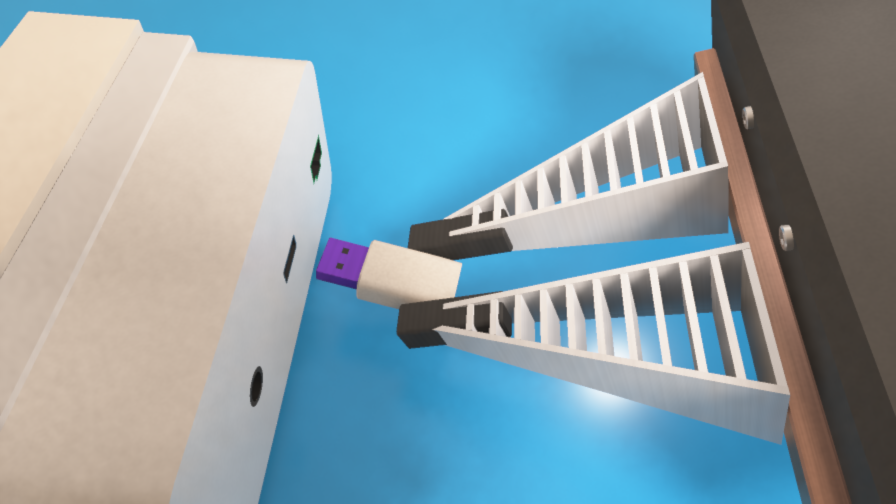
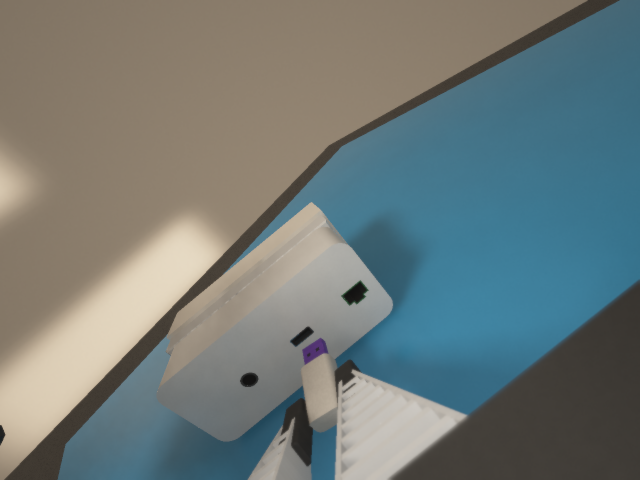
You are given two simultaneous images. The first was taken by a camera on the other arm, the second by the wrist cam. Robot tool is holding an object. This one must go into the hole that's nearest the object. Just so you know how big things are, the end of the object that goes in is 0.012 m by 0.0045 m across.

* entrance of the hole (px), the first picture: (290, 258)
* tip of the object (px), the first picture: (322, 257)
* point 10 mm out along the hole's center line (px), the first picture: (326, 261)
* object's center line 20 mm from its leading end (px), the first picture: (392, 275)
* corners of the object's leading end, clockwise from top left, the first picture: (329, 236), (329, 245), (315, 279), (315, 270)
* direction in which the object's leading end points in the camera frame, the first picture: [-0.97, -0.25, -0.01]
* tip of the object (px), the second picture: (313, 345)
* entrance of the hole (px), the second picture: (302, 336)
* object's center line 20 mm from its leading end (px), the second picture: (321, 379)
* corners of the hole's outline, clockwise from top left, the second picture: (290, 341), (308, 326), (313, 331), (296, 346)
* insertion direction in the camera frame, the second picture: [-0.23, -0.29, 0.93]
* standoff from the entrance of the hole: 7.8 mm
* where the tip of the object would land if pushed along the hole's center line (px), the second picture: (310, 336)
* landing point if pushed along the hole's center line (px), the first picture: (294, 255)

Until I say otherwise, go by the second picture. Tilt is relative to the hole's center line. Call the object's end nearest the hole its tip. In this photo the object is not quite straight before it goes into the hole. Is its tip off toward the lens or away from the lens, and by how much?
Toward the lens, 9°

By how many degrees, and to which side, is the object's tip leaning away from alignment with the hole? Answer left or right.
4 degrees, right

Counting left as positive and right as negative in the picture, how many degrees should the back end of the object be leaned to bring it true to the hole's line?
-4°

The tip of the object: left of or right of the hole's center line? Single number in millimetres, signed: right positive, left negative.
4.5

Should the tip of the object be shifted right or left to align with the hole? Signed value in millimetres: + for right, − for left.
-4.5

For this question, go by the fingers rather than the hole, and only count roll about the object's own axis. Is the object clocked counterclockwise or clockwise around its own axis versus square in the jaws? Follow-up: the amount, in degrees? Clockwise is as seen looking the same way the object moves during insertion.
0 degrees

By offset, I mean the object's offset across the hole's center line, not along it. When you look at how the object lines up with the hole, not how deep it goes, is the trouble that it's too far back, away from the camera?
Yes

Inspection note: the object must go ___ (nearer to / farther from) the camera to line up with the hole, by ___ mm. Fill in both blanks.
Nearer to, 1.7 mm

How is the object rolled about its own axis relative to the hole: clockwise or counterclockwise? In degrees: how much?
1 degree clockwise

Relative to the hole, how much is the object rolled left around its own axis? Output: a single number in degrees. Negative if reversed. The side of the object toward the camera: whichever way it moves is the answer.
-1

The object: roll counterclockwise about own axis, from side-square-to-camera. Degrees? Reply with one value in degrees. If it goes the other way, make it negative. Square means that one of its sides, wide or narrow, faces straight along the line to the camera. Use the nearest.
26

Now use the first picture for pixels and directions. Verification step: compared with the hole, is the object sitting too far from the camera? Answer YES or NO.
YES

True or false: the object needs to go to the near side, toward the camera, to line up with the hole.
True

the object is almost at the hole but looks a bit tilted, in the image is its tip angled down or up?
its tip is angled up.

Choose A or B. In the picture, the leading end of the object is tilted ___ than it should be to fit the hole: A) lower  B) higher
B
